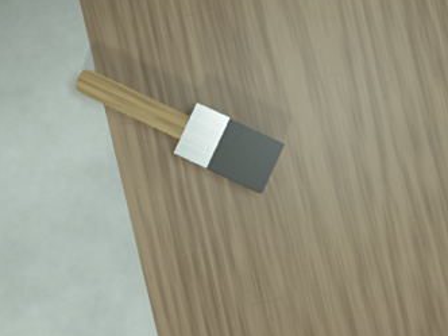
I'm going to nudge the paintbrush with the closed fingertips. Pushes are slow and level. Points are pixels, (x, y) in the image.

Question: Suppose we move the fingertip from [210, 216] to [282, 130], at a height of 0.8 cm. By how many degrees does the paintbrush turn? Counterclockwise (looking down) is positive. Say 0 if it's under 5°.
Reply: 32
